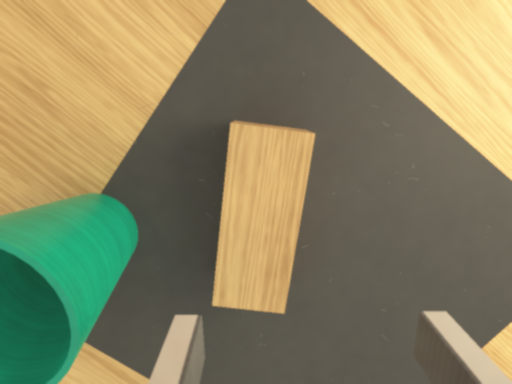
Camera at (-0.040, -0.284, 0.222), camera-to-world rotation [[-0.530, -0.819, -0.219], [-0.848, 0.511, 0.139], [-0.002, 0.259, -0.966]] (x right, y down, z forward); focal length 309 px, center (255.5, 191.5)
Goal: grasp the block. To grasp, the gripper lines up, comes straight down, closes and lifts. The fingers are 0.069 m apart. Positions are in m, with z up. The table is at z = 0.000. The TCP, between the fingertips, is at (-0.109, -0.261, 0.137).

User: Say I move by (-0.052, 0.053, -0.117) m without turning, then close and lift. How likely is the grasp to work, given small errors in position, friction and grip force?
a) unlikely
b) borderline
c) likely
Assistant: a

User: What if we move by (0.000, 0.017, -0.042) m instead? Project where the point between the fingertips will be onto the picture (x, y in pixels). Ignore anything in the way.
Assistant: (263, 287)
